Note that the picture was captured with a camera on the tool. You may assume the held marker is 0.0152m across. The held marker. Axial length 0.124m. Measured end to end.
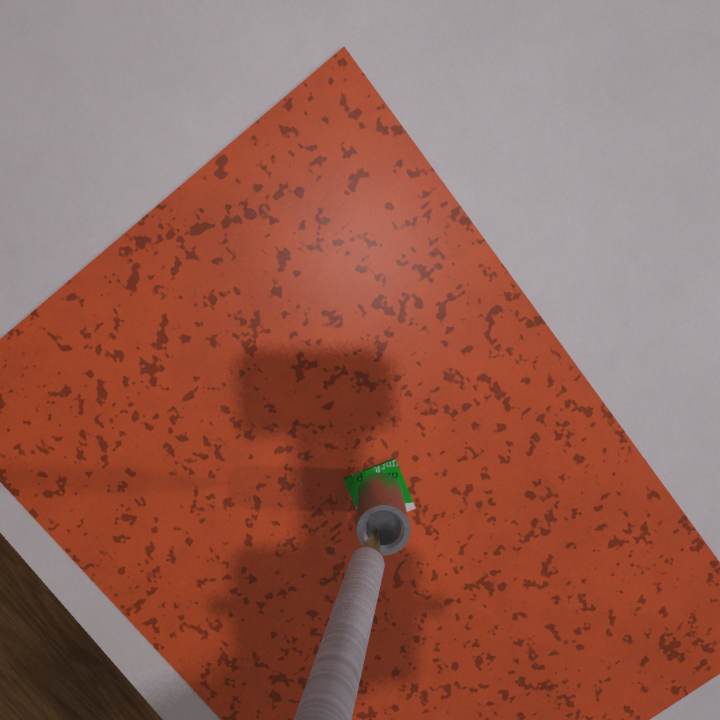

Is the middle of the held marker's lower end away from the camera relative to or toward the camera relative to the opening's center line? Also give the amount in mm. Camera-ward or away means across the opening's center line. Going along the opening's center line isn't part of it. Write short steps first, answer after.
Leading end at [376, 529], opening at [383, 530]
Gap along the axis ≈ 2.2 mm
Pushed straight in, it lands at [376, 527]
Its miss has a component of 3.3 px toward the camera
Scale that way ≈ 1.86 px/mm
Offset = 3.3 / 1.86 = 1.8 mm
So: Toward, 1.8 mm

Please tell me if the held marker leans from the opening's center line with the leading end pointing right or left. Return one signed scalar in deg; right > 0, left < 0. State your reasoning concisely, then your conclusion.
Leading end at [376, 529]
50 mm back along its center line: [358, 594]
If it were straight, that would be at [381, 594]
The difference has a component of 23.0 px left
At about 2.55 px/mm, that's 23.0 / 2.55 = 9.0 mm
Its back end leans asin(9.0 / 50) = 10° that way, so its leading end points right
So: 10
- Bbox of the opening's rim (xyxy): [365, 513, 401, 547]
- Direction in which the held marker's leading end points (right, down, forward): [0.18, -0.13, 0.97]
